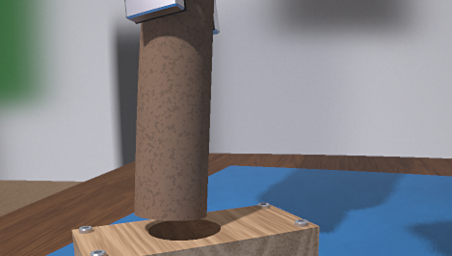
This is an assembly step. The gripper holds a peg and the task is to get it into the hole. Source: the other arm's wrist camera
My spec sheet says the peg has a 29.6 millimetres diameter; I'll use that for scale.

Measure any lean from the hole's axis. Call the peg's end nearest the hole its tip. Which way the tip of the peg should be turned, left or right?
It should be turned to the right.
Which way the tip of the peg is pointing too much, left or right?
It points too much to the left.
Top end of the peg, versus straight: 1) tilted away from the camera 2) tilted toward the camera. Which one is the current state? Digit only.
1
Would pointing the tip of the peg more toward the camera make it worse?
Yes
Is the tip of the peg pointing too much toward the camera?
Yes
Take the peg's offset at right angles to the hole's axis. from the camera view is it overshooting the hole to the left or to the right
to the left
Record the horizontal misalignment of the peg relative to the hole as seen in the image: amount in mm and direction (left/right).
5.4 mm left
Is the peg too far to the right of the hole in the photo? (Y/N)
N
